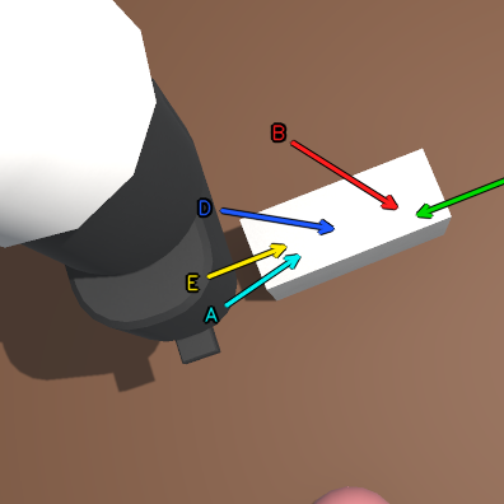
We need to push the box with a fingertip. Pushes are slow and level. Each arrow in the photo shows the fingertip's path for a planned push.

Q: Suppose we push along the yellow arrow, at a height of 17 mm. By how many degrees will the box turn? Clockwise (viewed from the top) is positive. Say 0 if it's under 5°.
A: 0
